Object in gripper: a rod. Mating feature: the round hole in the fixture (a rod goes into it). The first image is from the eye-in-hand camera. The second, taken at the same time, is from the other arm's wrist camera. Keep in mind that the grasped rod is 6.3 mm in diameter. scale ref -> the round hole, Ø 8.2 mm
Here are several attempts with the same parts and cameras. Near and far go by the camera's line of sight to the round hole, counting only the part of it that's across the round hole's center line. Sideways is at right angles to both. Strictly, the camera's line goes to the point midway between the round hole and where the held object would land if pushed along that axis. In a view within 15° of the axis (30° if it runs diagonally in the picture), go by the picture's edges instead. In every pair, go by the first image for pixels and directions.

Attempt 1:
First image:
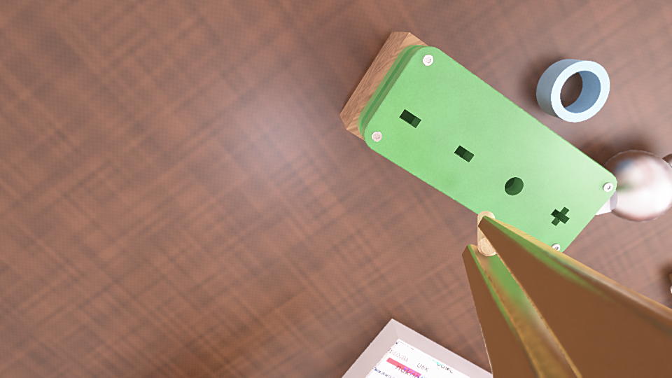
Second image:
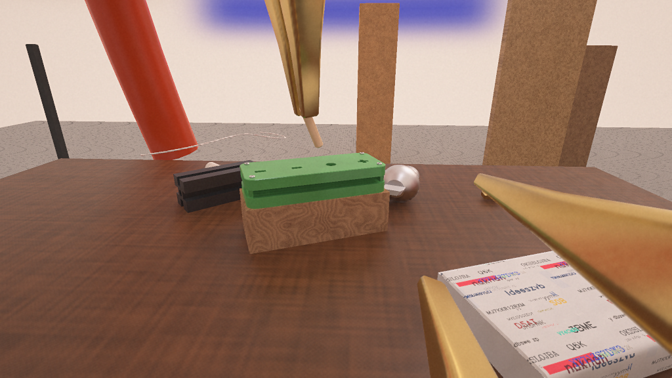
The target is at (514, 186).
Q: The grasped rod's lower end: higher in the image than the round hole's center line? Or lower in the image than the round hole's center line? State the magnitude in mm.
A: Lower, 16.5 mm
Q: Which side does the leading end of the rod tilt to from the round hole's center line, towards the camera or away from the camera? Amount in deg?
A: Away, 22 degrees
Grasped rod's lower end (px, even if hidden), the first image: (486, 218)
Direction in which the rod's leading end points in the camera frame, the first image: [0.30, -0.22, 0.93]
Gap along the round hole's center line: 18.9 mm

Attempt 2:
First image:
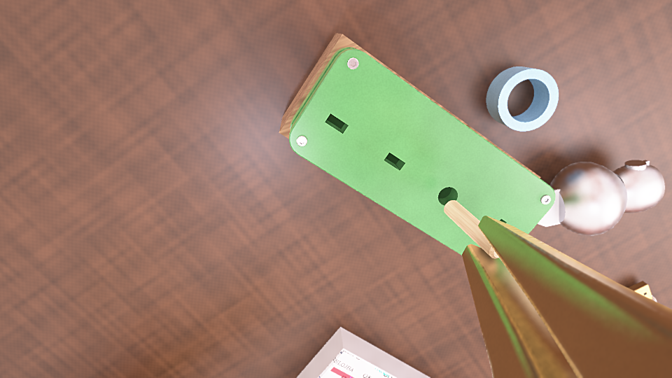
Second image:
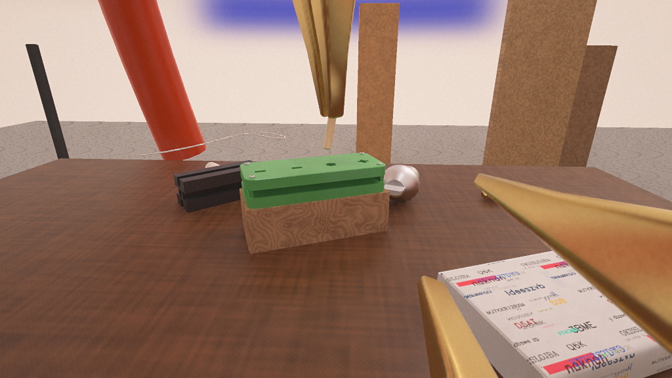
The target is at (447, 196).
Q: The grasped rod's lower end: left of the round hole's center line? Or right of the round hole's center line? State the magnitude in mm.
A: Left, 3.4 mm
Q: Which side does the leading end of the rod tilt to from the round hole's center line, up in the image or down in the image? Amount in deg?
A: Up, 4 degrees
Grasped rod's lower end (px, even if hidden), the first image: (450, 206)
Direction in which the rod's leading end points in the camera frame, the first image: [-0.26, -0.40, 0.88]
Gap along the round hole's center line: 12.8 mm

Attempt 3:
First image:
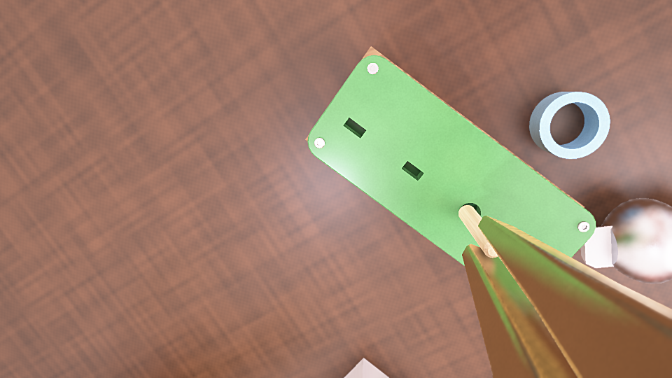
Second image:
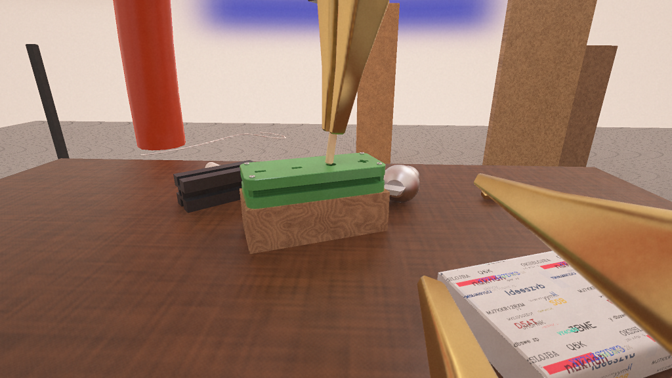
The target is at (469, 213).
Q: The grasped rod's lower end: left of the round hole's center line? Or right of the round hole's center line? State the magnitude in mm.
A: Left, 1.7 mm
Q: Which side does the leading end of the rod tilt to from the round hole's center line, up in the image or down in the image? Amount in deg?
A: Up, 5 degrees
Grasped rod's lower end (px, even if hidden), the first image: (465, 211)
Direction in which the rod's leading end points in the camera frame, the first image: [0.00, -0.31, 0.95]
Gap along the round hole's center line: 0.9 mm

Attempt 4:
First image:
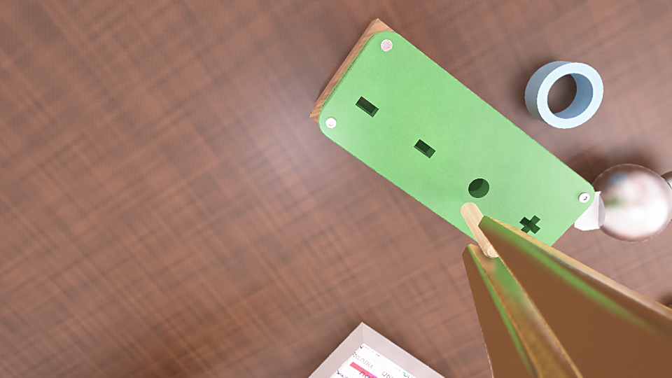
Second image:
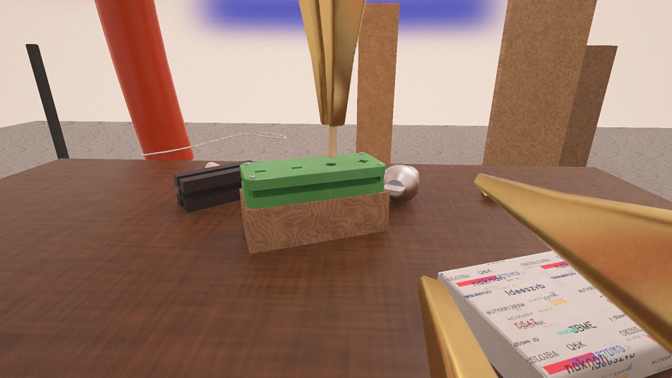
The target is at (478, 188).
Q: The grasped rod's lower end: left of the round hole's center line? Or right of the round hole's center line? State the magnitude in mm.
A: Left, 5.8 mm
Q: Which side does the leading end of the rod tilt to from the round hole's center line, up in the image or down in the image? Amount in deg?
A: Up, 2 degrees
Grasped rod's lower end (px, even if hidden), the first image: (468, 208)
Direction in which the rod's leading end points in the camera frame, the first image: [0.03, -0.36, 0.93]
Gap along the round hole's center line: 7.8 mm
